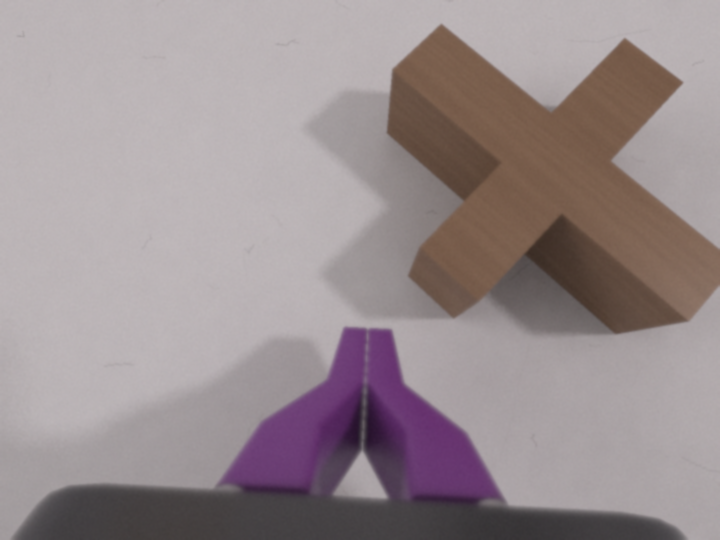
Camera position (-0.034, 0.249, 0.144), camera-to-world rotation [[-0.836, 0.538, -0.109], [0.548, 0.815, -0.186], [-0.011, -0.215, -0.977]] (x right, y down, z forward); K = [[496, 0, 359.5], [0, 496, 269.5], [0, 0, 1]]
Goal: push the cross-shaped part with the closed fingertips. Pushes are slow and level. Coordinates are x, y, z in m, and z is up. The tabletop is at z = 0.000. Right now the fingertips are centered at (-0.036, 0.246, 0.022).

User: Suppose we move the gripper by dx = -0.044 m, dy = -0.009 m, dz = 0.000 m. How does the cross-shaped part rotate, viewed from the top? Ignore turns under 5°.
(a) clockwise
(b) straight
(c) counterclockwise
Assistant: b

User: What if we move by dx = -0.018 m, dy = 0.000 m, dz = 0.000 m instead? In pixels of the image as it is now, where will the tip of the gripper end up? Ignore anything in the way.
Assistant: (425, 321)

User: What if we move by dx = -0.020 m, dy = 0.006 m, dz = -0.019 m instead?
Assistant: (437, 341)
